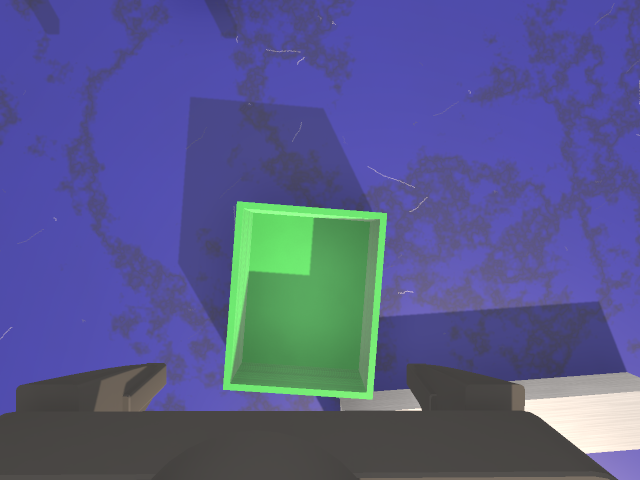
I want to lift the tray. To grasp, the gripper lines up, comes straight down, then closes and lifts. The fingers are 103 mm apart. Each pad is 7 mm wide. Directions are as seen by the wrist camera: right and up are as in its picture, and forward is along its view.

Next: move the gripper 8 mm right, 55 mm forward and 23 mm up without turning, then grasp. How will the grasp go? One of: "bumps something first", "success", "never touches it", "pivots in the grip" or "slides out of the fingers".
never touches it

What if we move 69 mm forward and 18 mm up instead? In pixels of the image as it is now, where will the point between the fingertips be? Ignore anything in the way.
(297, 303)

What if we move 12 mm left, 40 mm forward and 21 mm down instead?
(273, 383)

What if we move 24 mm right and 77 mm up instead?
(342, 194)

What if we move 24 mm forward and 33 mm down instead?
(292, 420)

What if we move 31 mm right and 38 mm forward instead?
(351, 346)

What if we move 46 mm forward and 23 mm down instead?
(295, 383)

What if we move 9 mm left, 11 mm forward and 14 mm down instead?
(270, 396)

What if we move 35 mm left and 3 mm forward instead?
(209, 371)
